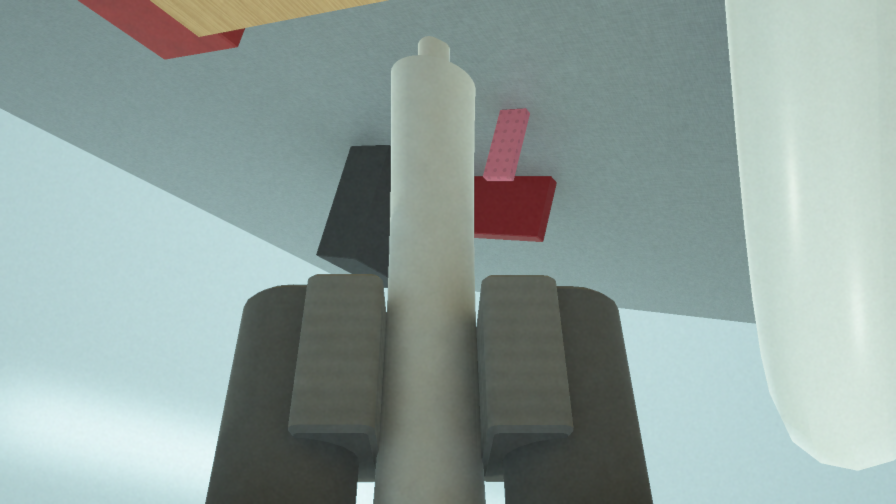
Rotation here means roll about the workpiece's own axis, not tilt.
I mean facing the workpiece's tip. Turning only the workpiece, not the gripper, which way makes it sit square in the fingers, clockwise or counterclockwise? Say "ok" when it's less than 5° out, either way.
clockwise
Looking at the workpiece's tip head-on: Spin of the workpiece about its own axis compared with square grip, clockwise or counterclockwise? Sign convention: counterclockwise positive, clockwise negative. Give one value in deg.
32
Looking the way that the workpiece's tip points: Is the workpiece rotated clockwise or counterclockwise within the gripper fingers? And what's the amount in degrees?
clockwise, 32°
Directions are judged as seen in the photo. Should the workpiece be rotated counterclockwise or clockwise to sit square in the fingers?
counterclockwise
